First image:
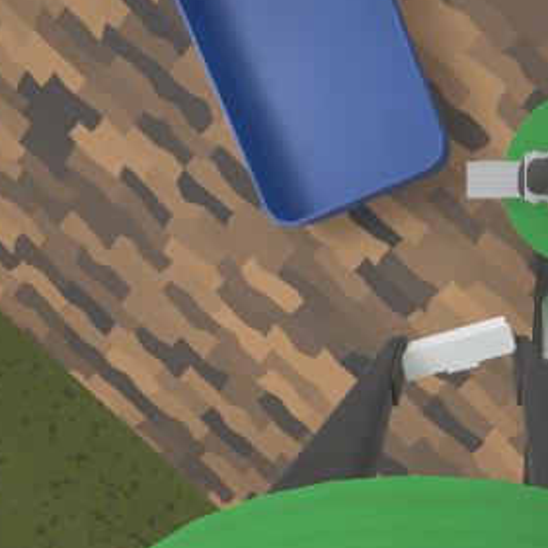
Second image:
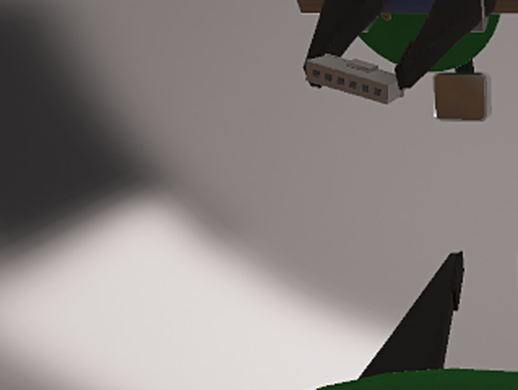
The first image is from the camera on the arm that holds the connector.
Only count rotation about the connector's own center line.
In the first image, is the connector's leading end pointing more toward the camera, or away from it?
away

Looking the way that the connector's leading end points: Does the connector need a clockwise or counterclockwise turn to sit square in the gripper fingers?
clockwise
